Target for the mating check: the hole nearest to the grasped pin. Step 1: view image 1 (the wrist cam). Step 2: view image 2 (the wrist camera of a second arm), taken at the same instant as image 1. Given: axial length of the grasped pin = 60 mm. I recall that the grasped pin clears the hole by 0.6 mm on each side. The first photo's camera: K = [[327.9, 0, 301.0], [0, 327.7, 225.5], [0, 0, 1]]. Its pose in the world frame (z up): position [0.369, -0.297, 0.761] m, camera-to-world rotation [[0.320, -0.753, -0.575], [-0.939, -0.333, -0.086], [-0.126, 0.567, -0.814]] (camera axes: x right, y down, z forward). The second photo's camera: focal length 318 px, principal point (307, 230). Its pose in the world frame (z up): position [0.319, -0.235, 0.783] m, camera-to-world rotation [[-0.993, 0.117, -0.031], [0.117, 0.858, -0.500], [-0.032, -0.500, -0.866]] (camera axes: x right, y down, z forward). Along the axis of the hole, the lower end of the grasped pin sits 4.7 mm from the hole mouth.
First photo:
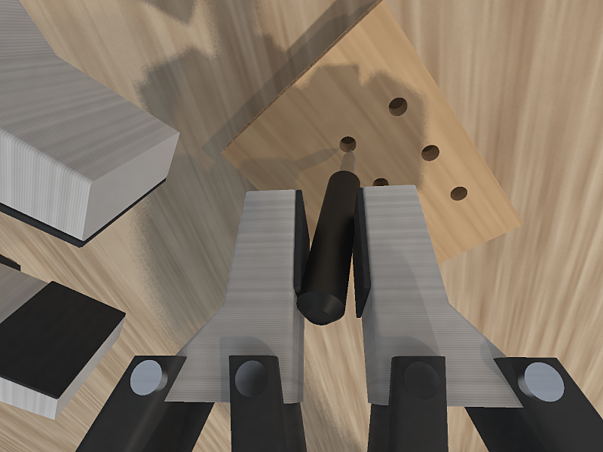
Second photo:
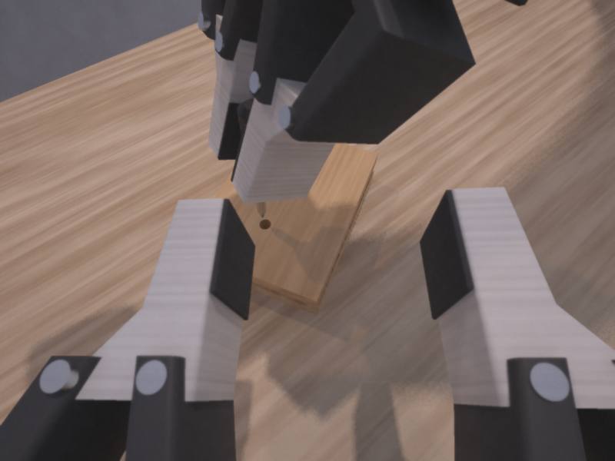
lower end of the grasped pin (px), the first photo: (350, 150)
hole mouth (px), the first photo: (347, 144)
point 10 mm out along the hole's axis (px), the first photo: (347, 157)
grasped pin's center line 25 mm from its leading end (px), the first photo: (341, 196)
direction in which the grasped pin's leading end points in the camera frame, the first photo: [0.20, -0.63, 0.75]
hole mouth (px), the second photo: (265, 224)
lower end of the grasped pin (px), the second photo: (262, 217)
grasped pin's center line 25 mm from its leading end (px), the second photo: (259, 182)
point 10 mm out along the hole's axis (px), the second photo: (261, 212)
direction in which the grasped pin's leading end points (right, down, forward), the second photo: [-0.08, 0.47, 0.88]
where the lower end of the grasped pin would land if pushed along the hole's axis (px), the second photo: (264, 222)
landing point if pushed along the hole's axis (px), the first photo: (351, 144)

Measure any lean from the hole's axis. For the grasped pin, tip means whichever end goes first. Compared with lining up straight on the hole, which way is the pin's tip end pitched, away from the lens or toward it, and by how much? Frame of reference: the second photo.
Away from the lens, 4°

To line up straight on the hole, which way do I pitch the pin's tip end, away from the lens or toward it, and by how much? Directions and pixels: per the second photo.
Toward the lens, 4°

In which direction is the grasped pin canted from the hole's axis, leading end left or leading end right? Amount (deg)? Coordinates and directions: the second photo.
5 deg left

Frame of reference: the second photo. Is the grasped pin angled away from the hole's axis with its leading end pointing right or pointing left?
left

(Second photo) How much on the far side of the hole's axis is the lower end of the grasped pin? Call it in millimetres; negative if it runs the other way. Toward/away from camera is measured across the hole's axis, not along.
1

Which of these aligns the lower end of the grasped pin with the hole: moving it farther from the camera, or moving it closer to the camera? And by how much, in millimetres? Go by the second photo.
1 mm closer

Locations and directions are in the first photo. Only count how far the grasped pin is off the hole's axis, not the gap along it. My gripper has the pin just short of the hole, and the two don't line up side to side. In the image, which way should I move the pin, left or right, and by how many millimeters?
Left, 1 mm

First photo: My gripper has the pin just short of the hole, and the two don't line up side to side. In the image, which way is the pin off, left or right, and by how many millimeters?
Right, 1 mm
